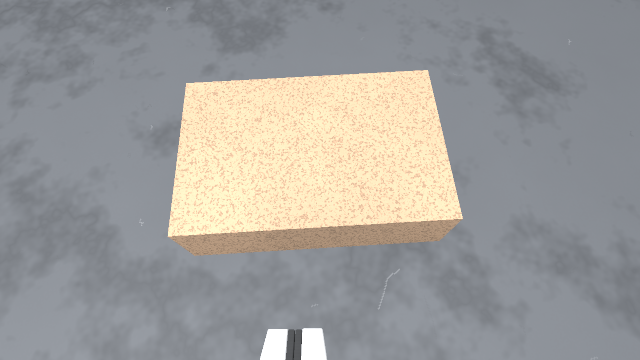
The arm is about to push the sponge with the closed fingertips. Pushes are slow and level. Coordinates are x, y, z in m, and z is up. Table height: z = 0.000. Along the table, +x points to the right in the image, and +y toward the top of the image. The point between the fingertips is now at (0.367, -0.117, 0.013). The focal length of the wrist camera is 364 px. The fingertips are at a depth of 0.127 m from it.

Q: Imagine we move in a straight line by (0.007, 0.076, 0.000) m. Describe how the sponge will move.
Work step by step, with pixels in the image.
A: The push goes from (296, 341) to (316, 151).
In the image, it goes mostly up.
The center of mass is at (312, 161).
The push's line passes through the center of mass.
Pushing up, through the center of mass, slides it with almost no turn.
Answer: It slides along with almost no turn.

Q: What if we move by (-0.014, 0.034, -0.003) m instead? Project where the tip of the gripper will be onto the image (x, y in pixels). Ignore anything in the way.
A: (263, 246)

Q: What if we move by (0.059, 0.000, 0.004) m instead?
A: (471, 340)
